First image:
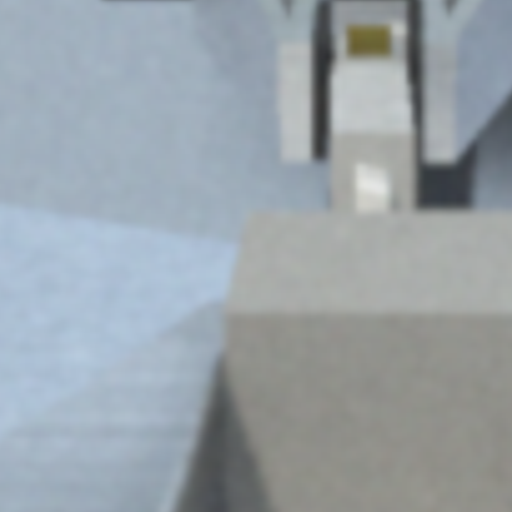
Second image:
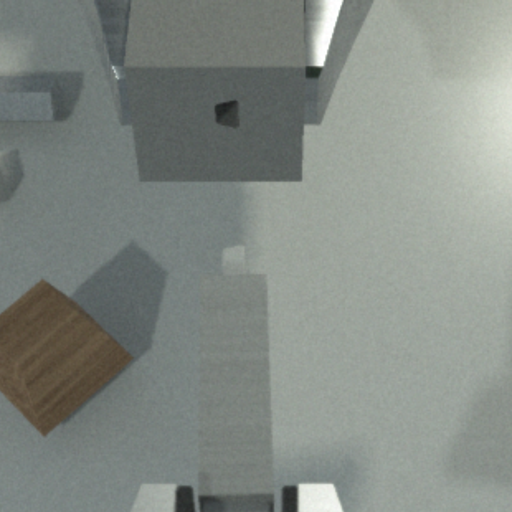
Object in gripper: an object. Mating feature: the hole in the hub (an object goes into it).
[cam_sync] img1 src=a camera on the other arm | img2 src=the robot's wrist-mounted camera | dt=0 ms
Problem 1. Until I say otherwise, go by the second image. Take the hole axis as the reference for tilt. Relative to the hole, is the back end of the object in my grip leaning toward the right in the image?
Yes
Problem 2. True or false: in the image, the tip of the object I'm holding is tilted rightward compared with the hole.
False
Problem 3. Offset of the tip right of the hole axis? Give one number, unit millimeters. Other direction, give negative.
1.5
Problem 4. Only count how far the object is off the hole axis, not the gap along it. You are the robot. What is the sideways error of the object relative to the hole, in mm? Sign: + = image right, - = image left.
+1.5 mm
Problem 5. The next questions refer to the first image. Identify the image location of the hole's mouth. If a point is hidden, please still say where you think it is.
[386, 310]
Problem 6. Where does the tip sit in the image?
[373, 211]
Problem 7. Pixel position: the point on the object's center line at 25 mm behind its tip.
[370, 140]
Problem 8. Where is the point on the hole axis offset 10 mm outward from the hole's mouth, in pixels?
[387, 268]
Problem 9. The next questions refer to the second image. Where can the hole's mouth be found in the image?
[227, 114]
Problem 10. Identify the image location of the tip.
[234, 256]
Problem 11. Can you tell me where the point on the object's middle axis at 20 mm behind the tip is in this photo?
[235, 382]
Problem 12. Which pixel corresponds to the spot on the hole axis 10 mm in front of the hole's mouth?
[225, 163]
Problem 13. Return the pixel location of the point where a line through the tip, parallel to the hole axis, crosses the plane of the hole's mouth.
[237, 115]
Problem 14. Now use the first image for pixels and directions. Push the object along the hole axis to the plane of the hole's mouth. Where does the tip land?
[368, 312]
